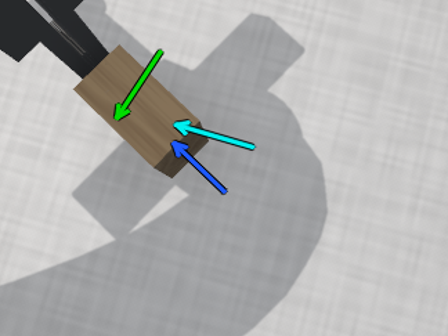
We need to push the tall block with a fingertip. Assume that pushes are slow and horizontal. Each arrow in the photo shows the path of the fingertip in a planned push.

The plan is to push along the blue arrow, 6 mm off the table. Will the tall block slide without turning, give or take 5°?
Yes.
